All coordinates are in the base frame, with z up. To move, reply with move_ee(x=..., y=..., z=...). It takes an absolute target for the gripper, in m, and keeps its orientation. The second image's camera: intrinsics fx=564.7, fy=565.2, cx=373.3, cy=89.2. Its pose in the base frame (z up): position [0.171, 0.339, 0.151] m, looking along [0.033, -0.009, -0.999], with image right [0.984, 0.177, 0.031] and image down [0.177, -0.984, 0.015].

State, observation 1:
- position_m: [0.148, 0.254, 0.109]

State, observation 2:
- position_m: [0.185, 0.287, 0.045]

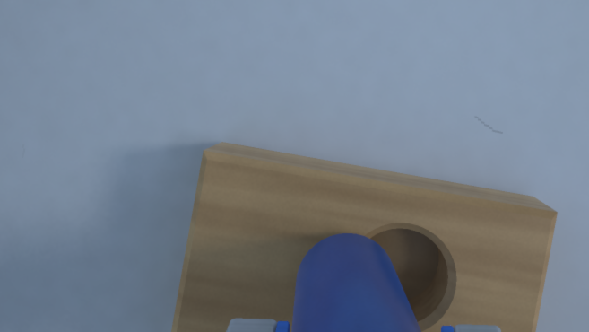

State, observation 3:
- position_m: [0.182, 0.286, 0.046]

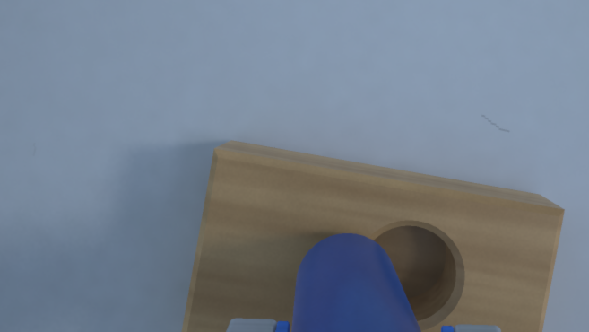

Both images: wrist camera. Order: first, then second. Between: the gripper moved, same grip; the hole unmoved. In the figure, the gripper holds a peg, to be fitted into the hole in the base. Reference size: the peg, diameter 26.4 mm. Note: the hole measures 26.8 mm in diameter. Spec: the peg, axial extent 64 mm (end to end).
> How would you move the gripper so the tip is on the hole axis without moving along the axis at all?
move_ee(x=0.199, y=0.289, z=0.046)
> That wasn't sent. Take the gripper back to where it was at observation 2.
move_ee(x=0.185, y=0.287, z=0.045)
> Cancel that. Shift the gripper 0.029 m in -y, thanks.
move_ee(x=0.182, y=0.257, z=0.046)
